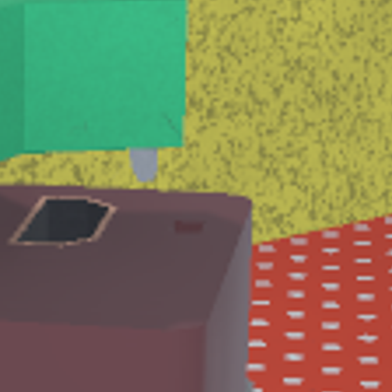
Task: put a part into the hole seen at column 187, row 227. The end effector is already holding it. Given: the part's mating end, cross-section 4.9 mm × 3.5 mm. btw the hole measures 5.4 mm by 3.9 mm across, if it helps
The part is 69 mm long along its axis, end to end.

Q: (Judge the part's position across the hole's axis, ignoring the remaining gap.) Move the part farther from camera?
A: No

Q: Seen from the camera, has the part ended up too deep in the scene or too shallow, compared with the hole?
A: Too deep

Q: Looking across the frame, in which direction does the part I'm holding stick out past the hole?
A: To the left.
